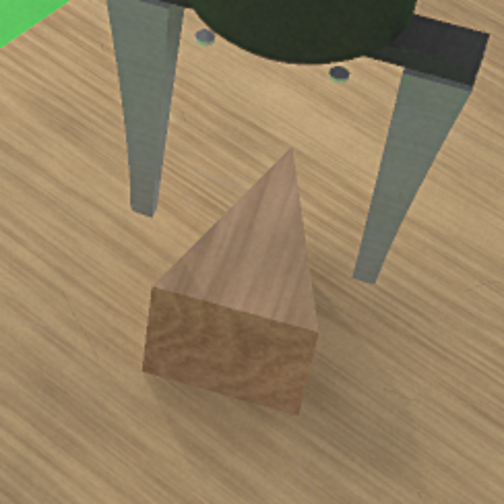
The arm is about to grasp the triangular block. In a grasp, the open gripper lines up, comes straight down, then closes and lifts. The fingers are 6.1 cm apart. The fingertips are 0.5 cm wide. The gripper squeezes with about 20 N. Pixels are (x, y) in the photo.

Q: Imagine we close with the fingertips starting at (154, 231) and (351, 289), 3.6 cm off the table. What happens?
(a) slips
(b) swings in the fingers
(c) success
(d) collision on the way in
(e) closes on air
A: c
